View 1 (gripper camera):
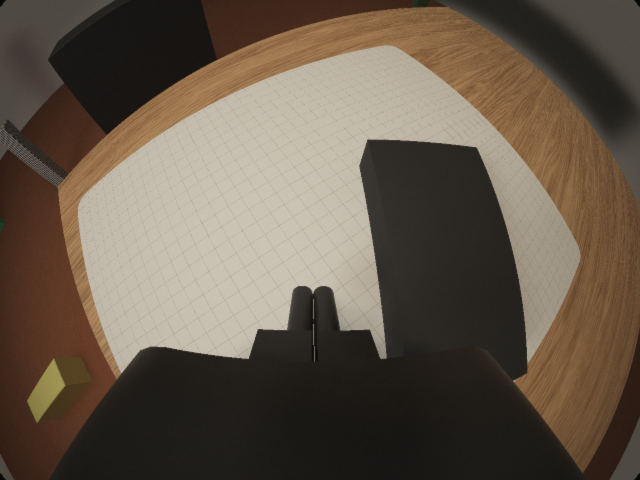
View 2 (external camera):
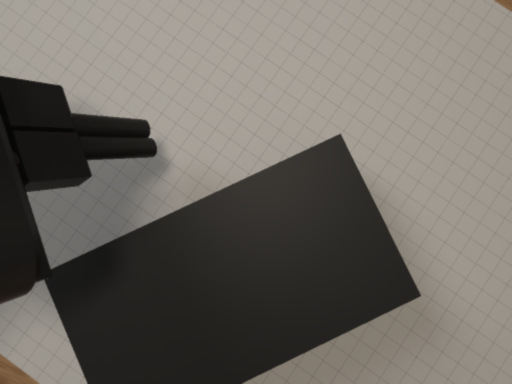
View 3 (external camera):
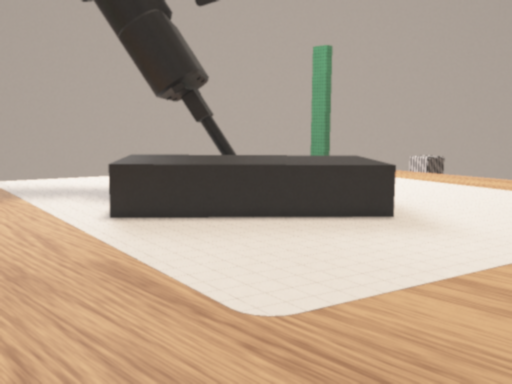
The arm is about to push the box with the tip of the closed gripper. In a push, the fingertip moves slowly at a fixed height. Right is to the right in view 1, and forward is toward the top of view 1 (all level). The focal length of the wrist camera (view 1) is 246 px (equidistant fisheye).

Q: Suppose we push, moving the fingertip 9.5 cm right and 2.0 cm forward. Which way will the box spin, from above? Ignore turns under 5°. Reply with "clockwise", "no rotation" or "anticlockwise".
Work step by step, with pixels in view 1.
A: The push goes from [312, 294] to [454, 260].
In view 1, it goes mostly right.
The center of mass is at [450, 264]. Projected to the push's height, it's at [458, 261].
The push's line passes through the center of mass.
Pushing right, through the center of mass, slides it with almost no turn.
Answer: no rotation
